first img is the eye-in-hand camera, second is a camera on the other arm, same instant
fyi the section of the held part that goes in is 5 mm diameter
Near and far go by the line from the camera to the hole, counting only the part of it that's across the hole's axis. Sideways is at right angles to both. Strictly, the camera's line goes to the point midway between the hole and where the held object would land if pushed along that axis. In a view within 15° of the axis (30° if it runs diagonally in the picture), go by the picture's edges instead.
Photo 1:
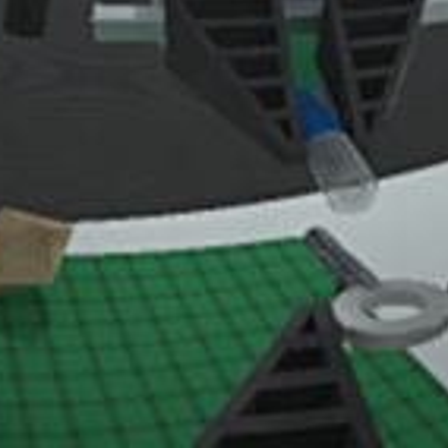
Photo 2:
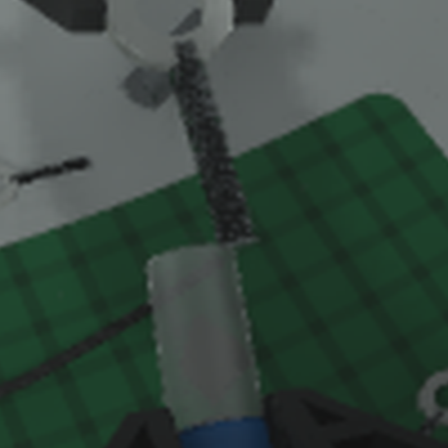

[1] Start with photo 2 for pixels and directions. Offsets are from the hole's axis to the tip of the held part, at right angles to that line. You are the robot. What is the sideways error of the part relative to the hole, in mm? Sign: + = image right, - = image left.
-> +6 mm

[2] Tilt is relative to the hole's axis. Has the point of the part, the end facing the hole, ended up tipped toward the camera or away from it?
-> Away from it

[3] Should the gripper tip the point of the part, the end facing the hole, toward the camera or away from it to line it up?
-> Toward the camera

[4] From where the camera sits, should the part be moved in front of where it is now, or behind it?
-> in front

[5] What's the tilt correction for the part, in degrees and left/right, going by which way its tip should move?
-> 5° left

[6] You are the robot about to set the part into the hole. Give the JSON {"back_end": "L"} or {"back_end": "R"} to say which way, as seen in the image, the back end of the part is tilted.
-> {"back_end": "L"}
